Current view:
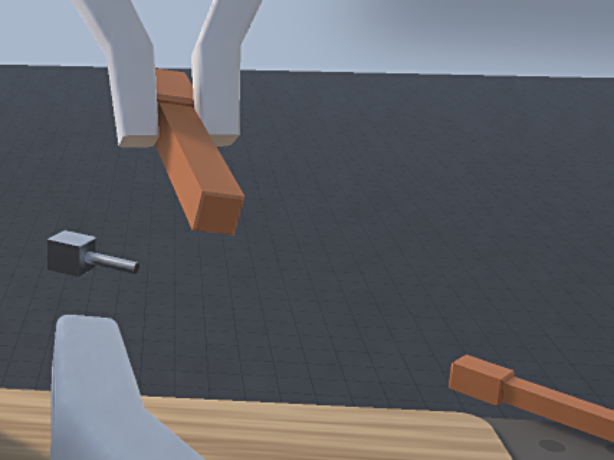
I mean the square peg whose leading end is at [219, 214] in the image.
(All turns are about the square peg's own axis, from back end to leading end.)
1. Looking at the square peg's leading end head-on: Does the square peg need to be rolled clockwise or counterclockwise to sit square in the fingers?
counterclockwise
